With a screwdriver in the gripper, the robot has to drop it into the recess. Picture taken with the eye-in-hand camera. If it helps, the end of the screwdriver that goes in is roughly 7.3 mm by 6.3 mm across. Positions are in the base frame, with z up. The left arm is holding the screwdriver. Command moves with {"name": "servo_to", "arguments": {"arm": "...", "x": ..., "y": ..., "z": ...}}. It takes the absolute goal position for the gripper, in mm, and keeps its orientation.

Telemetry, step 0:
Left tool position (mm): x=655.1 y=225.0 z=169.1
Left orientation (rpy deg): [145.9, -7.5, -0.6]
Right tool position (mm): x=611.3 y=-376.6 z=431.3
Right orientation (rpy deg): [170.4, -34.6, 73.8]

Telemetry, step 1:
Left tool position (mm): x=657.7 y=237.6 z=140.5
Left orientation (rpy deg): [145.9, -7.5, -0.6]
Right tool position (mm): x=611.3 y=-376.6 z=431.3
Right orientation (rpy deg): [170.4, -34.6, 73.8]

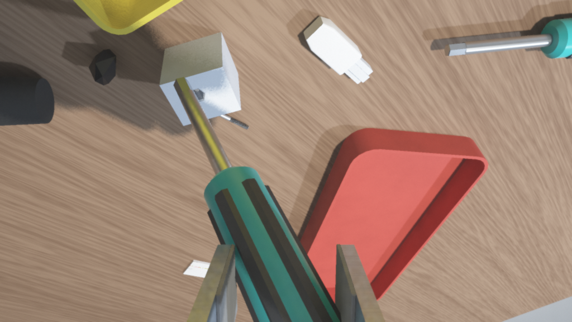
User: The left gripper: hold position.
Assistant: {"name": "servo_to", "arguments": {"arm": "left", "x": 657.7, "y": 237.6, "z": 140.5}}

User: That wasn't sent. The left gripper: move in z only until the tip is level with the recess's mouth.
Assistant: {"name": "servo_to", "arguments": {"arm": "left", "x": 657.7, "y": 237.6, "z": 131.4}}

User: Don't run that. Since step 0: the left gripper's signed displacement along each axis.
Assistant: x=2.6 y=12.6 z=-28.6
